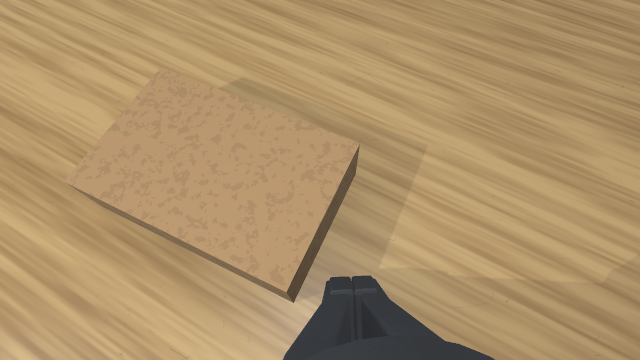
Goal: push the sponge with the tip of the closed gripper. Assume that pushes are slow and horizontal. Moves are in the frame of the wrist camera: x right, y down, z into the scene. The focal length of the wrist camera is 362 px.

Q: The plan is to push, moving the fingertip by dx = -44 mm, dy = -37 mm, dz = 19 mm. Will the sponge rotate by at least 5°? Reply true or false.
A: false
